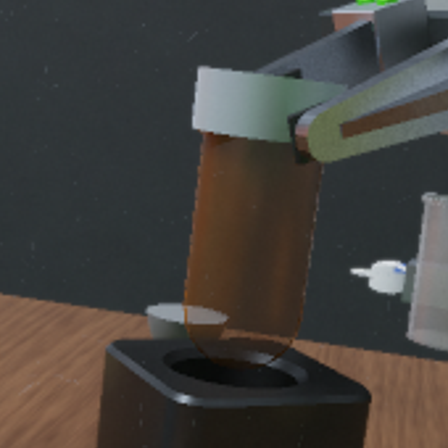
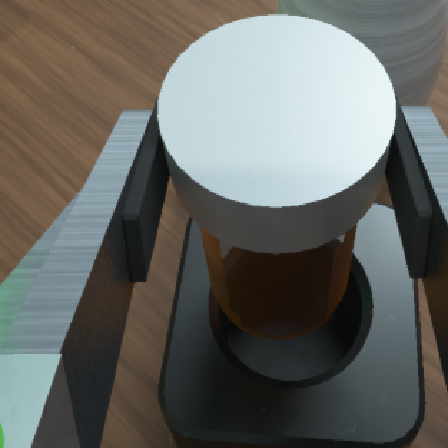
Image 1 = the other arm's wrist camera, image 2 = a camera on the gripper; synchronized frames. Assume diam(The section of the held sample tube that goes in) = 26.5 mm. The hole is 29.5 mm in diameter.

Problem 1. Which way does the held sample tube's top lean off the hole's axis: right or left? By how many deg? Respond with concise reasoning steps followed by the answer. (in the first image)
Bottom at (235, 366)
50 mm back along its center line: (264, 144)
If it were straight, that would be at (263, 144)
The difference has a component of 0.3 px right
At about 4.64 px/mm, that's 0.3 / 4.64 = 0.1 mm
Its top leans asin(0.1 / 50) = 0° that way
Answer: 0°
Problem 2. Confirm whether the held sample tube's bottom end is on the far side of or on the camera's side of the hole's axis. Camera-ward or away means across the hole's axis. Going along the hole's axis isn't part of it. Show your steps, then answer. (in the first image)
The first image: bottom at (235, 366), hole at (235, 366)
The second image: bottom at (279, 291), hole at (290, 300)
Let g be the gap along the axis, d the offset away from the first image's camera, and s the offset to the right in the first image
s ≈ 0.0 mm
In the first image it looks 0.0 mm out along the axis: 0.97 g + 0.26 d = 0.0
In the second image it looks -2.3 mm across the axis (right is positive): 0.85 d - 0.52 s = -2.3
Solving: g = 0.7 mm, d = -2.7 mm
Answer: camera's side
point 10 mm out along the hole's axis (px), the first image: (240, 324)
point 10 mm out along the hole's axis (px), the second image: (291, 279)
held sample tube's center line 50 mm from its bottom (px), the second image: (277, 158)
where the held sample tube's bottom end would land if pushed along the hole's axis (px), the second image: (279, 293)
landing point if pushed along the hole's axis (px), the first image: (235, 369)
